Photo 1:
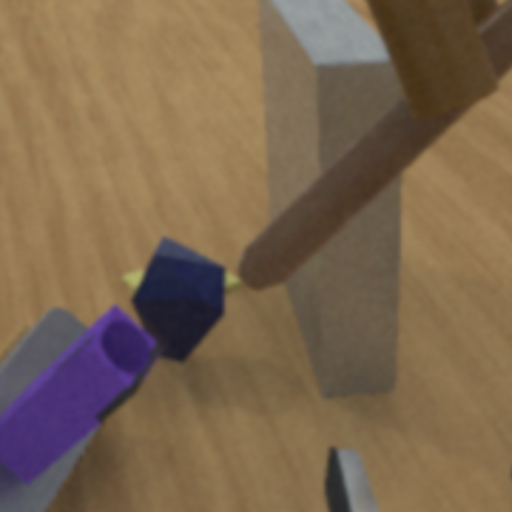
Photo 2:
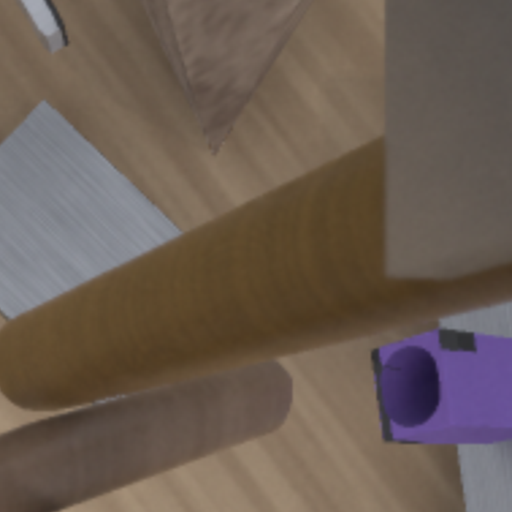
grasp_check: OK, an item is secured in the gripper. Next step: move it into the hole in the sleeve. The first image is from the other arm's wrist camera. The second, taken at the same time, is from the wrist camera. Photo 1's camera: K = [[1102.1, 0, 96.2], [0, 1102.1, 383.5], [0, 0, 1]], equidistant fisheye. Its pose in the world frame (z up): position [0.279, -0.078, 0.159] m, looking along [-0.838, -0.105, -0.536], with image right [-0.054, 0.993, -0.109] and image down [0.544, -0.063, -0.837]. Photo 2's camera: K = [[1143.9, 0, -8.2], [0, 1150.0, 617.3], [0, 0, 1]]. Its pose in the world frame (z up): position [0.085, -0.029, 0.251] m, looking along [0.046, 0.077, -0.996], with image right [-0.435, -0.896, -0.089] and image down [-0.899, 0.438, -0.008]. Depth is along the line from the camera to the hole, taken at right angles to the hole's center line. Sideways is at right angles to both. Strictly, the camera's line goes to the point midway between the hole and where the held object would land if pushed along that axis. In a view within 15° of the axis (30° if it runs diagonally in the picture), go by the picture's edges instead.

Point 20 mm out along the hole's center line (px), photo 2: [343, 381]
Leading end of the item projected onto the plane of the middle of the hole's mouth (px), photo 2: [379, 396]
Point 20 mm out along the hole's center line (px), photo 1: [192, 287]
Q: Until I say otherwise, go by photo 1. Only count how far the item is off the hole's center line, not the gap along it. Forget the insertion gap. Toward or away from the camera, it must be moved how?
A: Toward the camera
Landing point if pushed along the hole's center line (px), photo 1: [149, 366]
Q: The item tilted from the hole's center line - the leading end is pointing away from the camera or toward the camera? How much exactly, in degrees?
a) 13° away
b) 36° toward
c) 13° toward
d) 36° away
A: c
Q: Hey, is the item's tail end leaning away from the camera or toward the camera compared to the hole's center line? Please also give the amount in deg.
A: Away, 13°
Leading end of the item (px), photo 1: [249, 279]
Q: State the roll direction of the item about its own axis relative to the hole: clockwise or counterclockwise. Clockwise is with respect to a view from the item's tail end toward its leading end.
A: Clockwise
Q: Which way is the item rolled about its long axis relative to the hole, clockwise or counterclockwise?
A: Clockwise
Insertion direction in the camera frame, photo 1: [-0.58, 0.51, 0.64]
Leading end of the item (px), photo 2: [278, 390]
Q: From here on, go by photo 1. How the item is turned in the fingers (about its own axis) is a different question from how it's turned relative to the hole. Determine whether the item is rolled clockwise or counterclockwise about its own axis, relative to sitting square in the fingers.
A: Clockwise
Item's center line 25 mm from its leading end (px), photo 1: [350, 184]
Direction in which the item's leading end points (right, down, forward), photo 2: [0.71, -0.31, 0.63]
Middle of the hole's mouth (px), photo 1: [126, 346]
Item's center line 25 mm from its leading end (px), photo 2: [181, 422]
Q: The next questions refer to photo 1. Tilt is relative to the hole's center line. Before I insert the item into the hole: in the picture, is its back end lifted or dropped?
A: Lifted
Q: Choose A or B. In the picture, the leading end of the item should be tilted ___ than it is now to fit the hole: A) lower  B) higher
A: B
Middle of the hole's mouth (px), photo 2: [410, 386]
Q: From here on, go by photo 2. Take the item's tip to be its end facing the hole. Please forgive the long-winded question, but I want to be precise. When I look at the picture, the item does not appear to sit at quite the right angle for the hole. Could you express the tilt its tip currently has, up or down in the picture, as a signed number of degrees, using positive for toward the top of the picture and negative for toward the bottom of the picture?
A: +12°
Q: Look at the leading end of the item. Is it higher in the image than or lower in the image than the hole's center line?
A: Lower
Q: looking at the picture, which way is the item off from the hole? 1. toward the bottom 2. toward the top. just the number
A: 1
